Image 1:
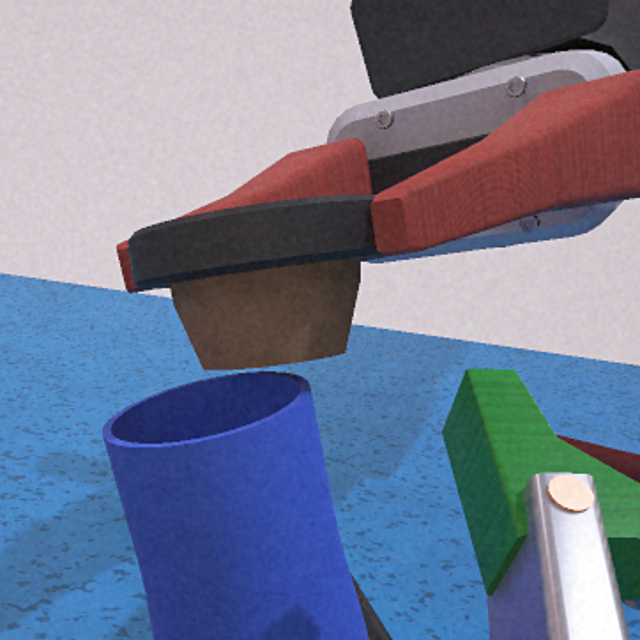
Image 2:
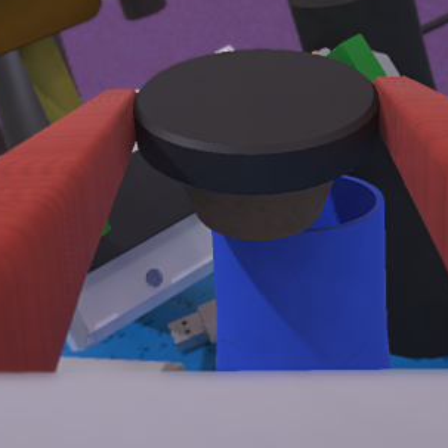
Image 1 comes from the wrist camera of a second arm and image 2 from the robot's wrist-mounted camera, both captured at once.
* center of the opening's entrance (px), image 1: (204, 406)
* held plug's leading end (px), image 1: (273, 360)
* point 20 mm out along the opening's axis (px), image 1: (176, 285)
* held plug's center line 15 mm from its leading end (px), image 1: (263, 269)
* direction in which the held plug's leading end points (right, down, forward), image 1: [0.13, 0.98, 0.14]
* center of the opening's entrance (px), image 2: (295, 198)
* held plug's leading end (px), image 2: (258, 204)
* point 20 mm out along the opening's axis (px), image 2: (291, 101)
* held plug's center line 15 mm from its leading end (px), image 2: (255, 132)
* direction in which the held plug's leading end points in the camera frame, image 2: [0.07, 0.92, 0.37]
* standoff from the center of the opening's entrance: 3 mm
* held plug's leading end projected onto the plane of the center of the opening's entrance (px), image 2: (259, 221)
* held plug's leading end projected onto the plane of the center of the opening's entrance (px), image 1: (277, 380)
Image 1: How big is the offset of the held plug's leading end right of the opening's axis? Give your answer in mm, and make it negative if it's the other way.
+13
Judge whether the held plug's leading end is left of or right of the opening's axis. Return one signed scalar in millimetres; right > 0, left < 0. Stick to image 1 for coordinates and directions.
+13
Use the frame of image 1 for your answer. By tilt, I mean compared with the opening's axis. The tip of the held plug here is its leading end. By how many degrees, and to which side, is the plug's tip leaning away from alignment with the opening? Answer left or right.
6 degrees, left
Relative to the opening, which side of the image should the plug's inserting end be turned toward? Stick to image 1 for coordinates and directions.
Right
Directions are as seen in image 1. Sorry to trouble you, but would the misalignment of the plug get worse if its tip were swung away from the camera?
No
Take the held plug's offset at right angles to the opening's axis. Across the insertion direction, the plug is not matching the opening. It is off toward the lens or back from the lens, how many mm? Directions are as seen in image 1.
Back from the lens, 6 mm.
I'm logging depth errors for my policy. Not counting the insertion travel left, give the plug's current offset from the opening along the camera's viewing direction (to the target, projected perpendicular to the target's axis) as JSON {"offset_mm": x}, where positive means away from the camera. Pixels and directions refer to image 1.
{"offset_mm": 6}
